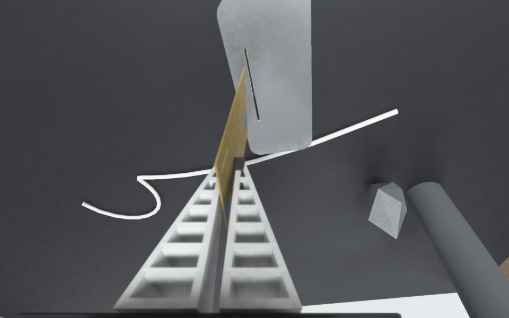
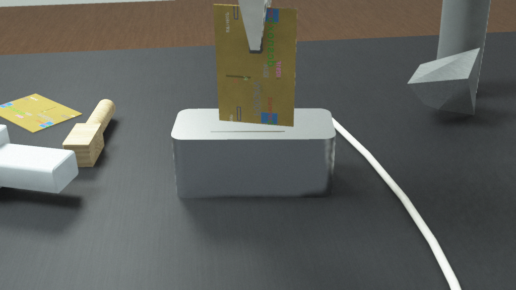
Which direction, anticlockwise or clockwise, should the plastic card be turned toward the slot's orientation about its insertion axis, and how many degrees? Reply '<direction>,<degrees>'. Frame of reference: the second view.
anticlockwise,10
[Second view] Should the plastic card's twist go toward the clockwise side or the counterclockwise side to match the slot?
counterclockwise
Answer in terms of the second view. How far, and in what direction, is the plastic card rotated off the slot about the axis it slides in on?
10 degrees clockwise
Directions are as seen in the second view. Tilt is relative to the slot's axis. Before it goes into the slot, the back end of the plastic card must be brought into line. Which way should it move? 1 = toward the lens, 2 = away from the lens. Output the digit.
2
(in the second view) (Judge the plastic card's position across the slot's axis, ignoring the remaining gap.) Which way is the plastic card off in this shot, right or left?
It's off to the right.
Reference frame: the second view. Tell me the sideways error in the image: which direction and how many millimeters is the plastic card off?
Right, 6.3 mm
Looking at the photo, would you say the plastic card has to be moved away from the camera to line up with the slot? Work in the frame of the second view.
Yes
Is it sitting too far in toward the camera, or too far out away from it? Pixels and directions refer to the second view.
Too far in toward the camera
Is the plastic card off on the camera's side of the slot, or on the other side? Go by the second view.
the camera's side
